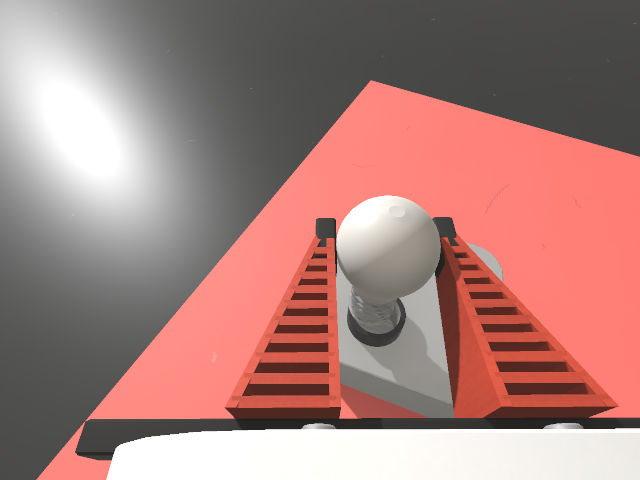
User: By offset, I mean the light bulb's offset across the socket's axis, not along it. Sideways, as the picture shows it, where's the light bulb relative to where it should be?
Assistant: Too far left
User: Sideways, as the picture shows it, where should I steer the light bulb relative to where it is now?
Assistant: Further right
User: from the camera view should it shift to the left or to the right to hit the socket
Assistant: to the right
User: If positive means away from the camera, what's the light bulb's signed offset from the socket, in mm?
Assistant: -2 mm
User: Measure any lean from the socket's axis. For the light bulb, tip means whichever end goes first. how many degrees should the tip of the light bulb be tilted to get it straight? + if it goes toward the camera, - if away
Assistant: -5°
